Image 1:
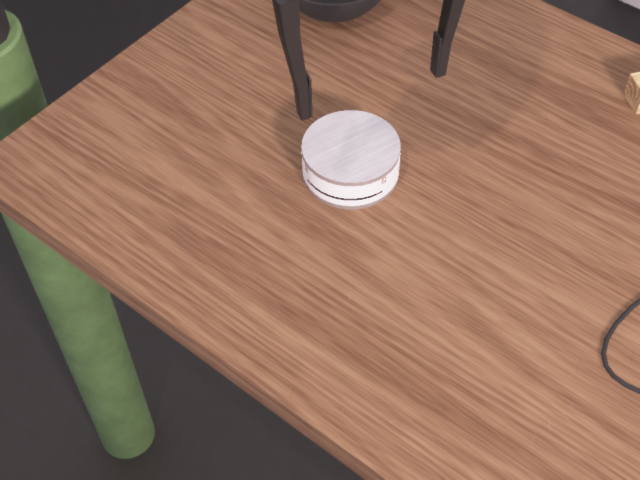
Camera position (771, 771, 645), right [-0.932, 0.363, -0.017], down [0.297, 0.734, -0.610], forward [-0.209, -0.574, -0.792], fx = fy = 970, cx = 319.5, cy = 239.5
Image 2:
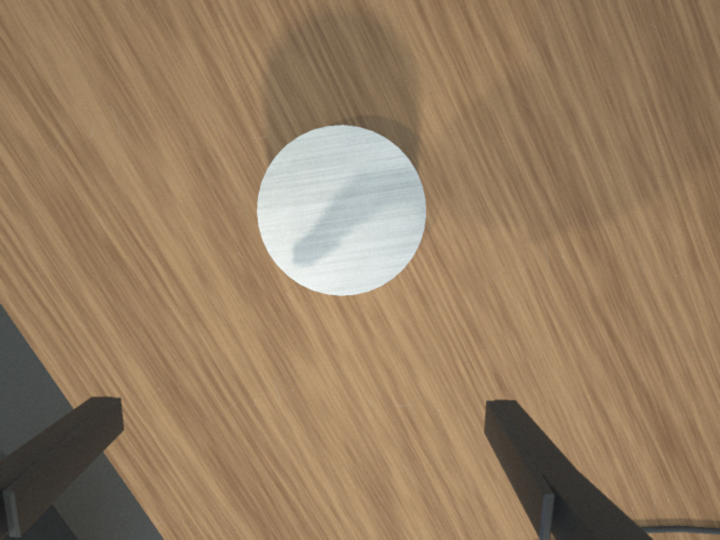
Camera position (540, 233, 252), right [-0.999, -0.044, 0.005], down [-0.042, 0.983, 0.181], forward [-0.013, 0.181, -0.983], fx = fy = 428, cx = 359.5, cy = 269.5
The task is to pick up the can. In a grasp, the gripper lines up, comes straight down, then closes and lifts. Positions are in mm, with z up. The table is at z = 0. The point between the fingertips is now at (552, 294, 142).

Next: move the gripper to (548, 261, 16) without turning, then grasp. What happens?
It's held firmly, and lifts cleanly.

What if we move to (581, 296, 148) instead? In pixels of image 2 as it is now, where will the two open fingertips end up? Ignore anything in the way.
(4, 426) and (382, 429)

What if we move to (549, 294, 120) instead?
(169, 378) and (473, 381)
